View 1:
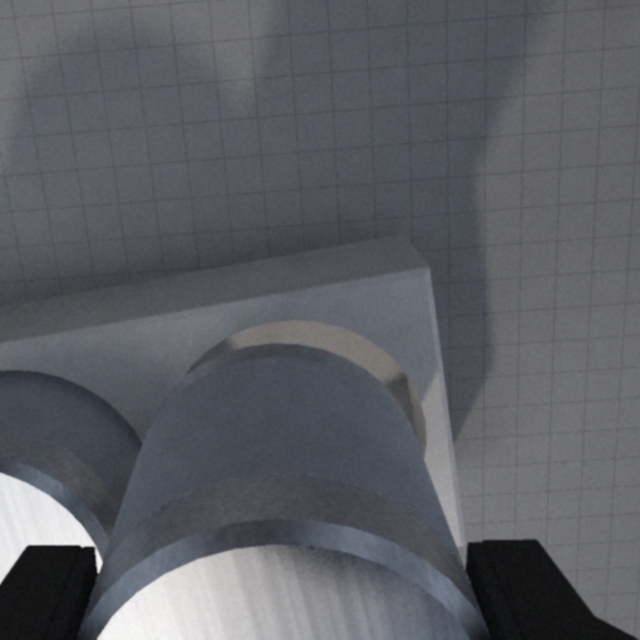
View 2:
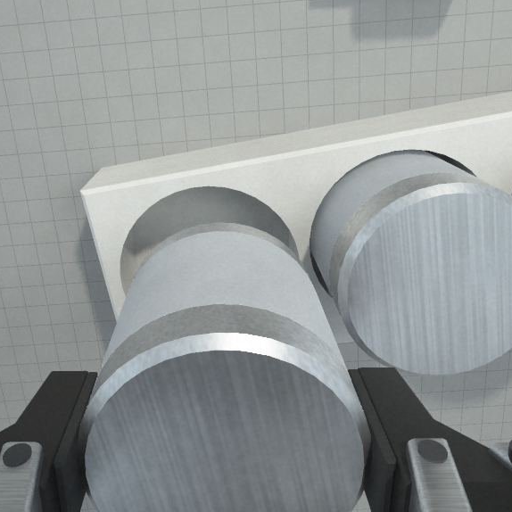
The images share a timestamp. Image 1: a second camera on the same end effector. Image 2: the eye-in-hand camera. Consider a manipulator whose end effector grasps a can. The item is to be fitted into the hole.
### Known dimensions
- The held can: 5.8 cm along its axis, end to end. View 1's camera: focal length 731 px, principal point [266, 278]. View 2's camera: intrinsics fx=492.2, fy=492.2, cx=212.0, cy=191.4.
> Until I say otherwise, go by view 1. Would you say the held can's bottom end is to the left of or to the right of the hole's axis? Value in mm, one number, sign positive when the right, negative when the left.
-3.4
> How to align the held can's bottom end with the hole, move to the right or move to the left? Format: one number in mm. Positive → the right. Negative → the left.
3.4
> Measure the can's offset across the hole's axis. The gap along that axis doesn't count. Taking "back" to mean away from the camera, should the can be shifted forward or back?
back
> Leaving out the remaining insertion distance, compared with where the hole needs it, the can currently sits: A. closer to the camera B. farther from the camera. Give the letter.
A
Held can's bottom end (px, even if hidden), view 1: [279, 466]
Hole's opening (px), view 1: [295, 443]
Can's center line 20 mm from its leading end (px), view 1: [280, 528]
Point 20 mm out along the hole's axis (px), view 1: [298, 496]
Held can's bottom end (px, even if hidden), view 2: [221, 307]
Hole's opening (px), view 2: [209, 272]
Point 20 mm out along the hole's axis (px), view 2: [208, 304]
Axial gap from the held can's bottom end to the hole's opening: 15.3 mm
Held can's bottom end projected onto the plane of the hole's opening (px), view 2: [221, 283]
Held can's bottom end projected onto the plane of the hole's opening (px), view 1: [278, 429]
